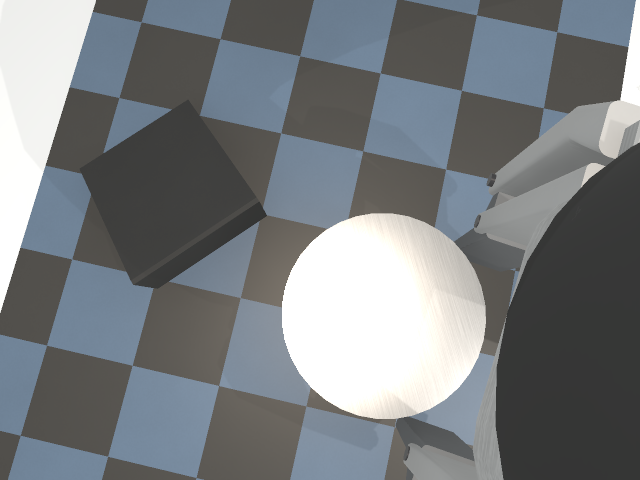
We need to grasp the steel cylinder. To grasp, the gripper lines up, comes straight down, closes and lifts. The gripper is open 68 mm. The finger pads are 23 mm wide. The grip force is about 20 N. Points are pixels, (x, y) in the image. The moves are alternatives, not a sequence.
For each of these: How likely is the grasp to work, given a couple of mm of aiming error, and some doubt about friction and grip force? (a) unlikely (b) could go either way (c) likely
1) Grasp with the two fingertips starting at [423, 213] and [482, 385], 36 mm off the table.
a
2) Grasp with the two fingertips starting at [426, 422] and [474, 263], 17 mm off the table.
a
